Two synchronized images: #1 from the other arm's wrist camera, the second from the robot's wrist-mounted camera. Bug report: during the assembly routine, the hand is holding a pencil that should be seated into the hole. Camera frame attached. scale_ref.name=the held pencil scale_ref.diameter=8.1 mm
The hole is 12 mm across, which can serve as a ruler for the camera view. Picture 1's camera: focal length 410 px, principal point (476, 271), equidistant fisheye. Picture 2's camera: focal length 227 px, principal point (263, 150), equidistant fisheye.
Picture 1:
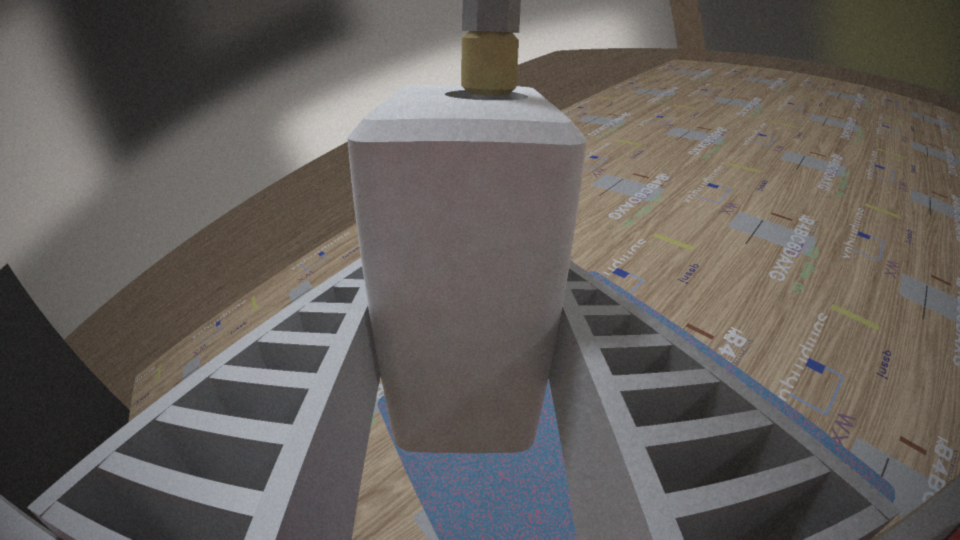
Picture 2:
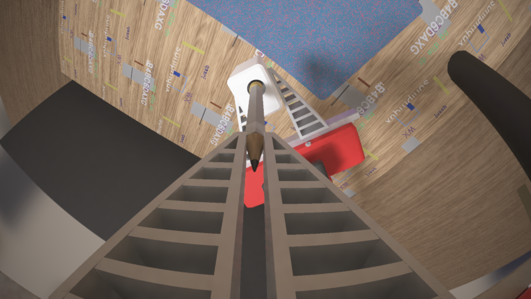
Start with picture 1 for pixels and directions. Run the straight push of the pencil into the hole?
Yes. It's lined up and straight, so guide it straight in.

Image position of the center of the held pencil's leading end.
(488, 92)

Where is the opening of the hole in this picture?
(486, 94)

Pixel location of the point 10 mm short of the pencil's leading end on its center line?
(490, 25)

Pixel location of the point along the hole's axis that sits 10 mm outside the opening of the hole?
(488, 26)

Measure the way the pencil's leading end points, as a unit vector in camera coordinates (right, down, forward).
[-0.03, 0.84, 0.54]

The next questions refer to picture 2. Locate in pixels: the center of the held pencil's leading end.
(256, 87)

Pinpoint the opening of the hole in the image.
(256, 88)

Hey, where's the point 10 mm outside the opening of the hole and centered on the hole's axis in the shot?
(256, 92)

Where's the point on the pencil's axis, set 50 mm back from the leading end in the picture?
(255, 115)

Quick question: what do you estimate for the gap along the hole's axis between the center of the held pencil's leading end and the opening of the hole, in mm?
0 mm

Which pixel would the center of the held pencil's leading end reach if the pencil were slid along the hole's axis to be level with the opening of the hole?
(256, 87)

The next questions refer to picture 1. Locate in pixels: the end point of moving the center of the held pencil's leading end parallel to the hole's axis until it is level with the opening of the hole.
(488, 93)
